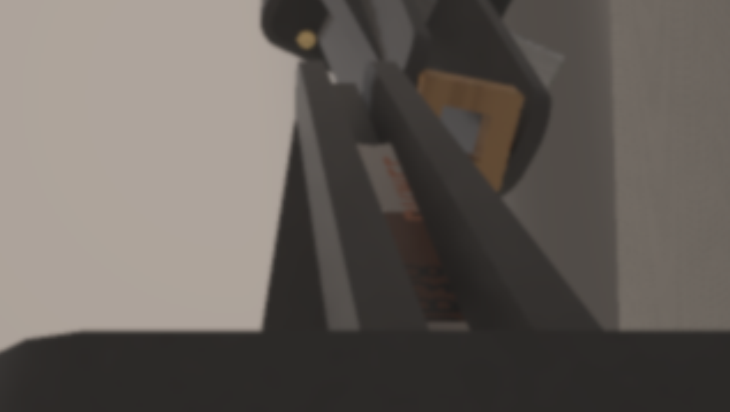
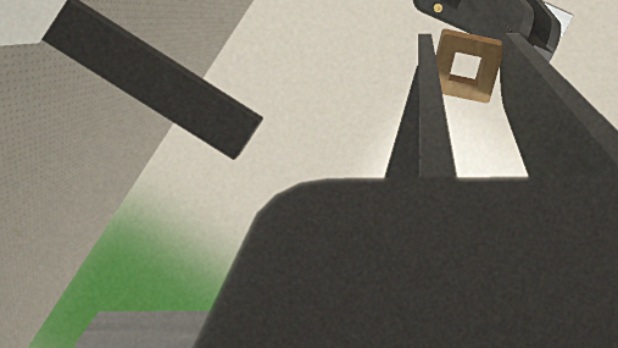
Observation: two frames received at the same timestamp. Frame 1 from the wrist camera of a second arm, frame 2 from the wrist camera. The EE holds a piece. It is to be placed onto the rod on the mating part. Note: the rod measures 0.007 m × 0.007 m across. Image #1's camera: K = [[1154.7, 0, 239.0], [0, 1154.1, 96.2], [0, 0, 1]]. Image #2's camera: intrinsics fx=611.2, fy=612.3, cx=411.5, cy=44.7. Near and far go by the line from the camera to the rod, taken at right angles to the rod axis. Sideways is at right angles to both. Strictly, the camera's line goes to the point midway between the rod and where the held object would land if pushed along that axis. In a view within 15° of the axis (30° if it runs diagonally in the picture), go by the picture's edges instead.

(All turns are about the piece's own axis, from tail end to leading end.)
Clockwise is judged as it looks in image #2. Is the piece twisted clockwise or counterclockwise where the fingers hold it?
clockwise
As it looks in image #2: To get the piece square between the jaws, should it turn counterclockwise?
yes
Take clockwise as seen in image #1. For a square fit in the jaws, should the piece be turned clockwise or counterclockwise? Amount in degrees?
clockwise, 13.4°
